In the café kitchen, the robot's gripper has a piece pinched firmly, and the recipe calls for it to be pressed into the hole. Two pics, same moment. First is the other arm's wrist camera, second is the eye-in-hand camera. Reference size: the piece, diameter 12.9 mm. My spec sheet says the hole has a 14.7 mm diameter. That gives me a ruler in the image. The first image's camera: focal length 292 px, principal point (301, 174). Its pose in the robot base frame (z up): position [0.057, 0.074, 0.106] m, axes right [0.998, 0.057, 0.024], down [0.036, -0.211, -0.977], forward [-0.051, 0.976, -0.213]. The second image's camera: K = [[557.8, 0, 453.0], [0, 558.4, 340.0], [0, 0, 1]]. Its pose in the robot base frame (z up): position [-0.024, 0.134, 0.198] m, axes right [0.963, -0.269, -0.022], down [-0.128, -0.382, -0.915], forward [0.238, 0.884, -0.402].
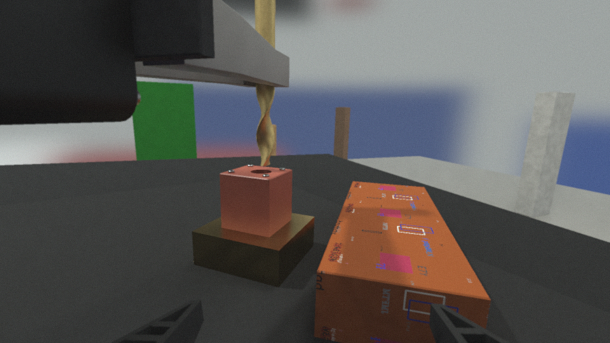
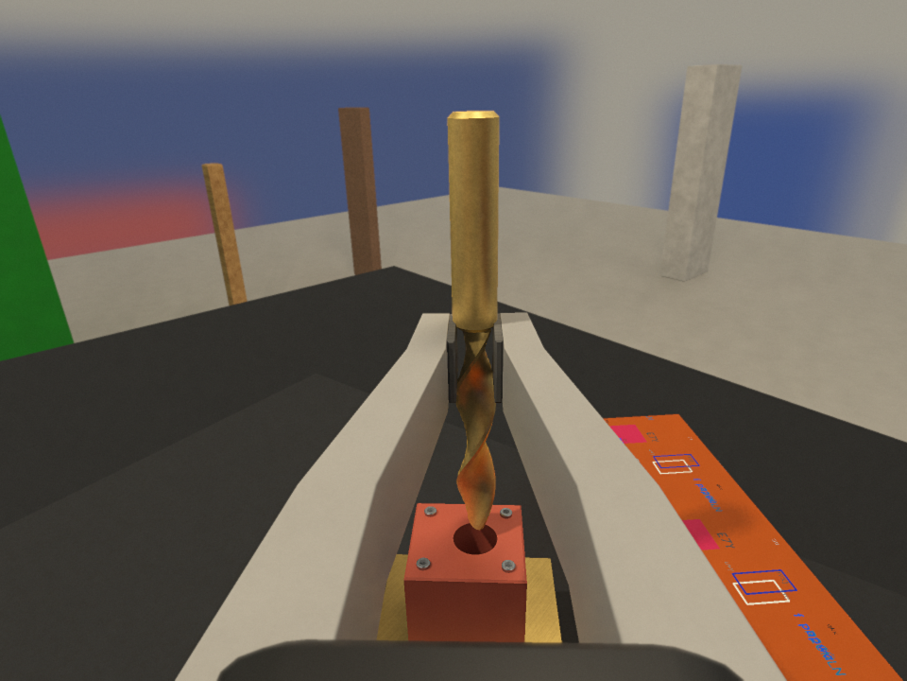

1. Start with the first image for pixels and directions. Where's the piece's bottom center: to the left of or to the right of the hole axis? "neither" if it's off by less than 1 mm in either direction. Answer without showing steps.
Right

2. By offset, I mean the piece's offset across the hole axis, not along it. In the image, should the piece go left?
Yes

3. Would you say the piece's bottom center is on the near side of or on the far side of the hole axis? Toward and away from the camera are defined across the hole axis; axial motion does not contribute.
Far side

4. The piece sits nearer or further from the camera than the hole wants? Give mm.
Further, 5 mm.
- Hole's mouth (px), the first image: (261, 171)
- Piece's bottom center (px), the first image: (265, 164)
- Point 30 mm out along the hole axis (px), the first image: (260, 128)
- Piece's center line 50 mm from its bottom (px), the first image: (265, 91)
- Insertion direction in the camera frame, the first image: [-0.02, 0.98, 0.21]
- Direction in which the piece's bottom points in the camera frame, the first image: [-0.02, 0.98, 0.21]
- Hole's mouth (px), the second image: (475, 538)
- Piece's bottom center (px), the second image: (476, 516)
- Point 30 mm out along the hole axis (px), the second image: (474, 463)
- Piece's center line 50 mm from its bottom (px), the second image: (475, 386)
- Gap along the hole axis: 4 mm
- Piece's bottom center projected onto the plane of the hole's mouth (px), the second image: (476, 526)
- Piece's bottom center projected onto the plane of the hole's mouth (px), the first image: (265, 170)
